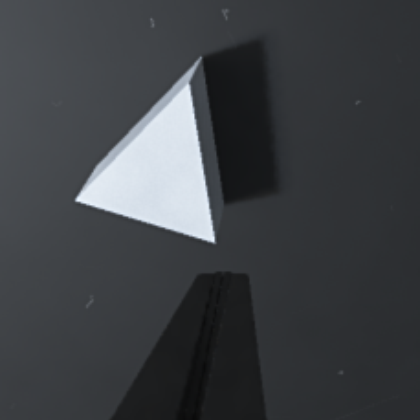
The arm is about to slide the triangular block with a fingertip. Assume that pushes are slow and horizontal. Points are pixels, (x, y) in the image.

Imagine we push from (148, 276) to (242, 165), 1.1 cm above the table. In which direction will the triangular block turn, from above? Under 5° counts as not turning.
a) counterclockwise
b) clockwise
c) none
a
